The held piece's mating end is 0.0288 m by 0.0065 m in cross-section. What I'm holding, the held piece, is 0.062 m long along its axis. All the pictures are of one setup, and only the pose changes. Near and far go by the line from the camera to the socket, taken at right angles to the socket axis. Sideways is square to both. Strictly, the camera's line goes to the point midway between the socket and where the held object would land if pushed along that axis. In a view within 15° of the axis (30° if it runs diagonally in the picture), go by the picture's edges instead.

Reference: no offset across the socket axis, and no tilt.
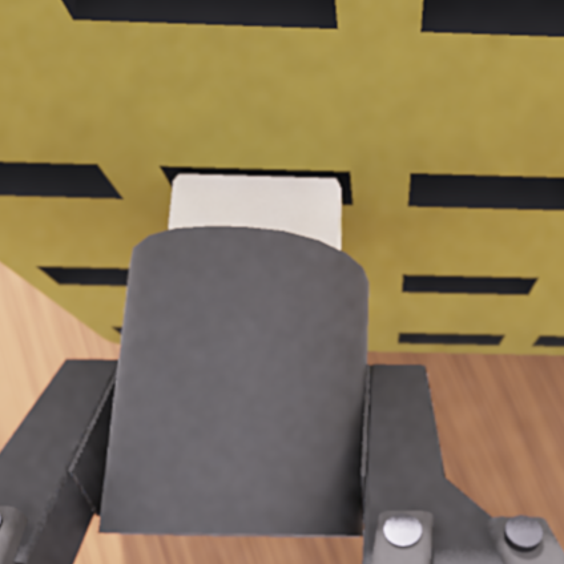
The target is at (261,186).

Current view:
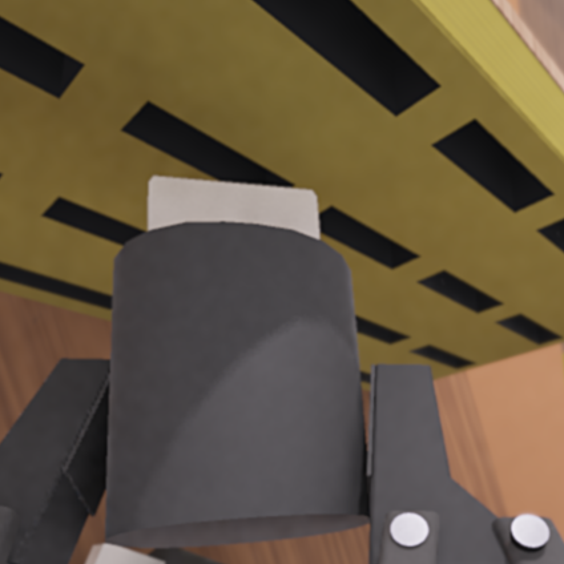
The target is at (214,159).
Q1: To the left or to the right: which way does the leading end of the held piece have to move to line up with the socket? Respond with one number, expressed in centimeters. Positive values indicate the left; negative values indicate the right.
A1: +0.4
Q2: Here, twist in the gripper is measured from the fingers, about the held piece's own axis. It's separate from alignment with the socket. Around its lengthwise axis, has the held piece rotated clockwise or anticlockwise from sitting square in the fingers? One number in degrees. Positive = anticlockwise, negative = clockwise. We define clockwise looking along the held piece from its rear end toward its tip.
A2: -14
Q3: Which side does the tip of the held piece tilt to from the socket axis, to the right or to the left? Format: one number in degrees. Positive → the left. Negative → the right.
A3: +3

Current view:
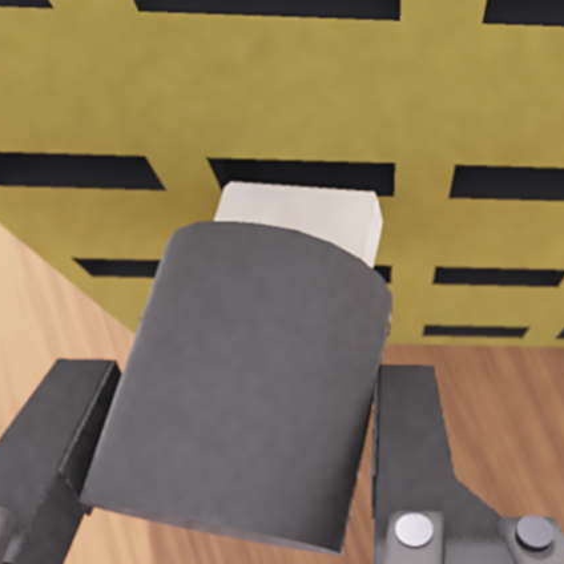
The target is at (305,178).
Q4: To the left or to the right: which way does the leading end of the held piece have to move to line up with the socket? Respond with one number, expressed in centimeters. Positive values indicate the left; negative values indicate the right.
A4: 0.0
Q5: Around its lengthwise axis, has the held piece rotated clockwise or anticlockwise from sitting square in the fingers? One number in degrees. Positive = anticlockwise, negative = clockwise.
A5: +9
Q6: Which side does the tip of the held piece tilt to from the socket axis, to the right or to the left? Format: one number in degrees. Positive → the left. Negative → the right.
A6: -10

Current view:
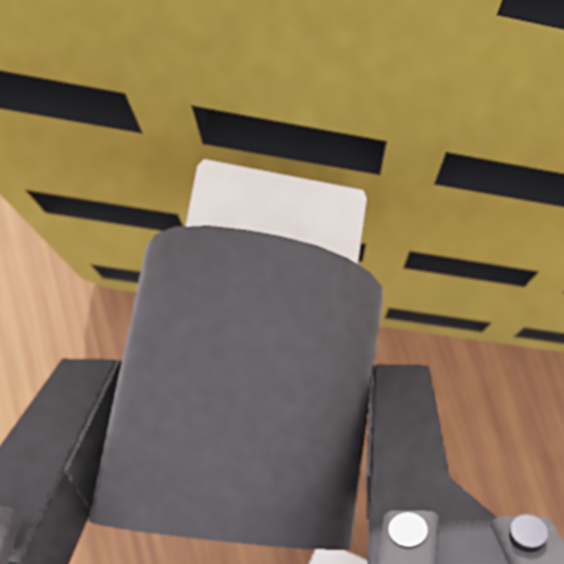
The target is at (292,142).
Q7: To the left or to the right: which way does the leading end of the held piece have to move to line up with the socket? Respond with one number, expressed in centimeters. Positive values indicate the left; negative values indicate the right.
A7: 0.0
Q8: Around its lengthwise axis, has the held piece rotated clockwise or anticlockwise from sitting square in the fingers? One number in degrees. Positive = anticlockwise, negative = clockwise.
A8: -7
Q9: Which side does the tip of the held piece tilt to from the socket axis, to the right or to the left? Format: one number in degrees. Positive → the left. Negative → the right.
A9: -1

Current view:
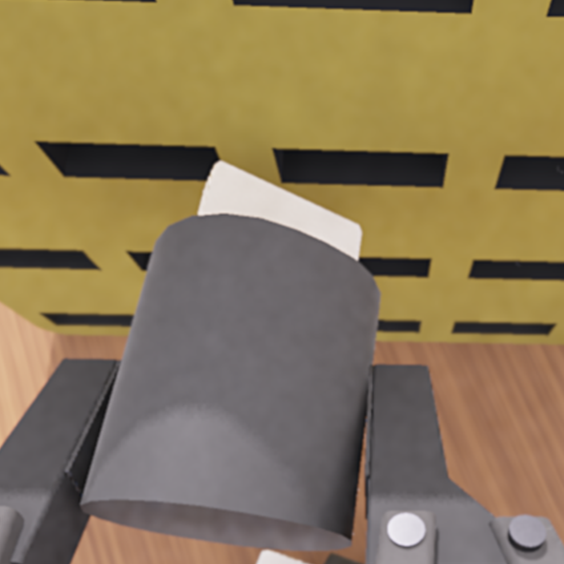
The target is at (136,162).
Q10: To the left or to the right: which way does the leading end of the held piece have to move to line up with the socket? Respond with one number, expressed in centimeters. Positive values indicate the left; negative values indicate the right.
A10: +2.8
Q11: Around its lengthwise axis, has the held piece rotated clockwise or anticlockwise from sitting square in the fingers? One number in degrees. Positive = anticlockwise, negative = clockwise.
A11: -30
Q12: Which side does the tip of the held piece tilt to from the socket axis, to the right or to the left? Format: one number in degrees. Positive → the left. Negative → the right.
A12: -7

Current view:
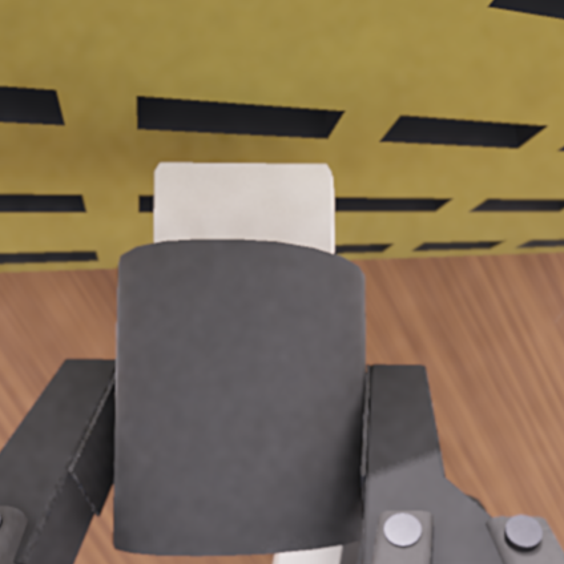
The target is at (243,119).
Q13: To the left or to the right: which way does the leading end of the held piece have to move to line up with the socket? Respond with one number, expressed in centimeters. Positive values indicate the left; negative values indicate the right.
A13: -0.1
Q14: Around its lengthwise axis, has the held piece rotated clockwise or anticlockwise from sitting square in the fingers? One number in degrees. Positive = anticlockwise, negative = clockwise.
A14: -1
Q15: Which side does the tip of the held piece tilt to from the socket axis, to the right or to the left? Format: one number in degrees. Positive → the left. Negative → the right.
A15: -8

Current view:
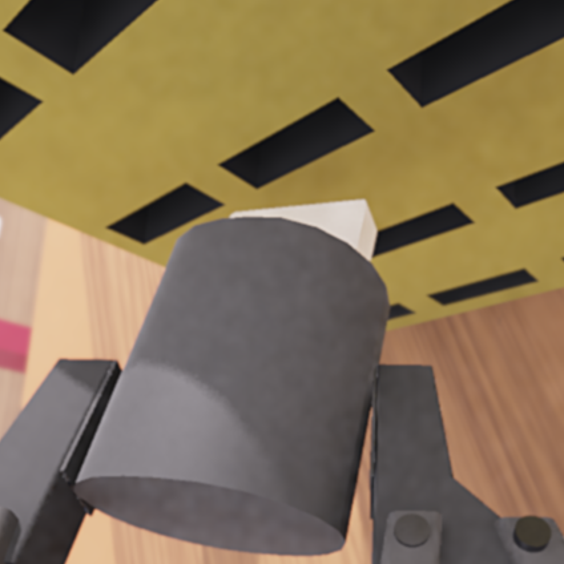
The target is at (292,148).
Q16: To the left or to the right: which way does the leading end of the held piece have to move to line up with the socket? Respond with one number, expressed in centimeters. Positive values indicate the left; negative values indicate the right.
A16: +0.3
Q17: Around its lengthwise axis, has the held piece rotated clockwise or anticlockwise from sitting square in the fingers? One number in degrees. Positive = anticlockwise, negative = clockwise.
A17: +16
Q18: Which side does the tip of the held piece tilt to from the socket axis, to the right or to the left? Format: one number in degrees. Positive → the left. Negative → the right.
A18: -10

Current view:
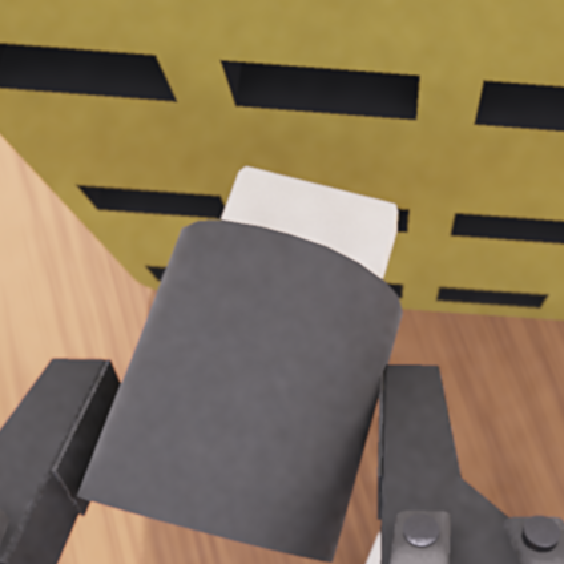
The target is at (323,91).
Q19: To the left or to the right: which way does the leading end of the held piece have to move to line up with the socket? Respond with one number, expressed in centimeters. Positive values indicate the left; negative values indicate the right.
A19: +0.2
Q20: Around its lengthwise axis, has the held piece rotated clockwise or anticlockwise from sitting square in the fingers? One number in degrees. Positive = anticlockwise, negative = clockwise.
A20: 0
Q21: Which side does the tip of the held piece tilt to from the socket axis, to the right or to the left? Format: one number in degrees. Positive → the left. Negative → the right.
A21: -11
